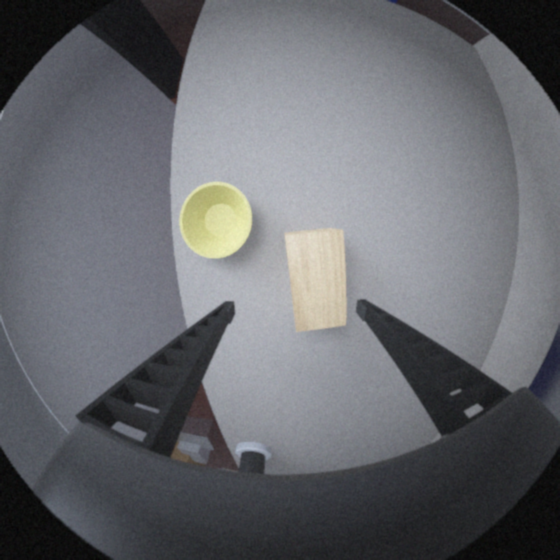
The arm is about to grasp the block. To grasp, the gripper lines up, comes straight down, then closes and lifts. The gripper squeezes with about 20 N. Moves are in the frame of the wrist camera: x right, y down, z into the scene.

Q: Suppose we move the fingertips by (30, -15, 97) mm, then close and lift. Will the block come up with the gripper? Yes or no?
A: Yes

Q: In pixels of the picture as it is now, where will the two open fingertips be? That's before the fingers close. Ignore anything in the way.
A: (280, 282) and (350, 282)

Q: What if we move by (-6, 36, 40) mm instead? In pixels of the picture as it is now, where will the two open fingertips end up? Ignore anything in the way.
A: (239, 341) and (331, 340)

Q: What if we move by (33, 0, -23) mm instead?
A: (286, 313) and (415, 307)
